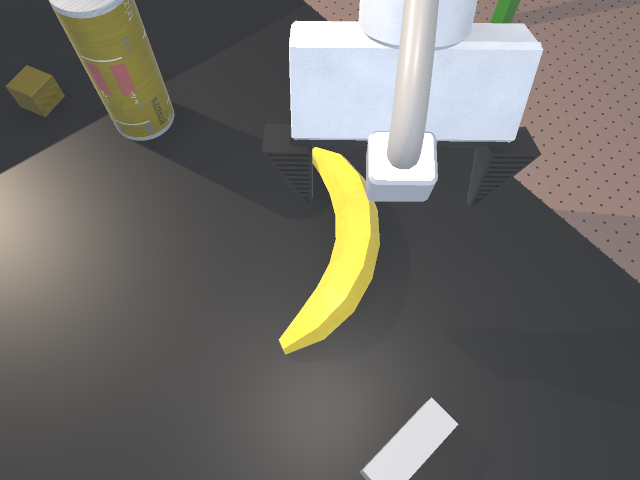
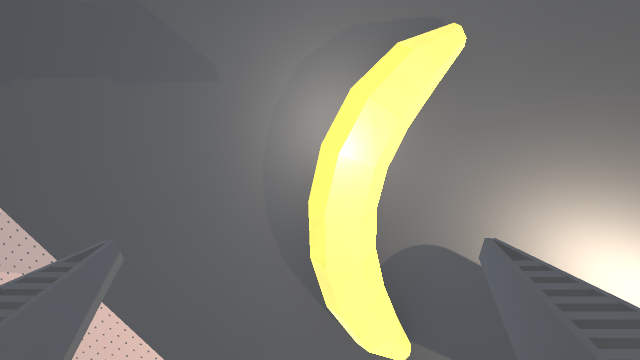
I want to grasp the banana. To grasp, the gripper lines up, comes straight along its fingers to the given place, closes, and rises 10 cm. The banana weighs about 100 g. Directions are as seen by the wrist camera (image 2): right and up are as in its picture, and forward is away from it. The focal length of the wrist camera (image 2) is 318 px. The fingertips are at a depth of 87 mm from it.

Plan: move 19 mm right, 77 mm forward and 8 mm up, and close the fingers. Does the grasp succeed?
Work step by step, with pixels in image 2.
Open fingertips: (248, 202) and (441, 200)
Their height above the table: 9 mm
Way in: clear.
The fingers overlap it by 23 mm from their tips.
Width at the pads: 34 mm
Once gripped, the pads press on it about 5° from head-on.
Weight: about 100 g
Center of mass: (364, 207)
The pads can hold that.
Answer: Yes

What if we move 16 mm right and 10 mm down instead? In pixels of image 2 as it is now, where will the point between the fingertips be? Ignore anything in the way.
(354, 284)

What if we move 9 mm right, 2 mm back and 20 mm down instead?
(329, 325)

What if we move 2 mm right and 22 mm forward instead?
(306, 235)

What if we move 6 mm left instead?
(276, 249)
